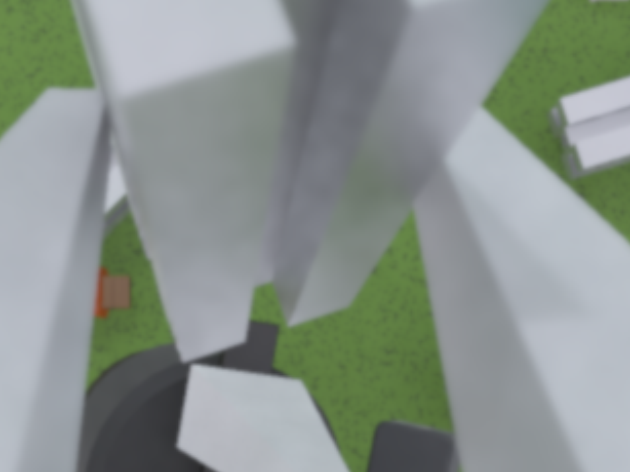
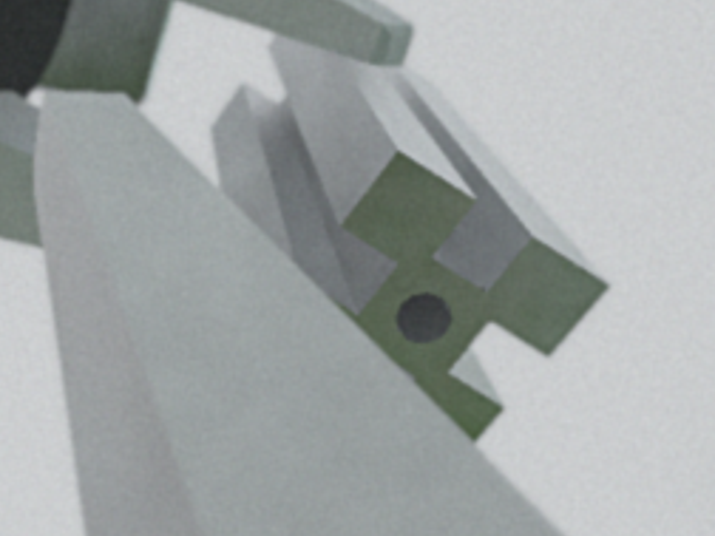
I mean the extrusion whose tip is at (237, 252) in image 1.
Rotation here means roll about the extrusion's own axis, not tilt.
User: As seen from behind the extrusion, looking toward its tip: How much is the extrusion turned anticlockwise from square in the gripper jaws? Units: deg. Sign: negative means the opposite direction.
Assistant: 19
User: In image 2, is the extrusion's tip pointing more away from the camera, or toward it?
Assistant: Toward
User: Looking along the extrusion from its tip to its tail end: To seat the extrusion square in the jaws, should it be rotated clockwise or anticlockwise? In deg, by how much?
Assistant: Anticlockwise, 19°
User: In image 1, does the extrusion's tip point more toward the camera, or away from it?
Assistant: Away
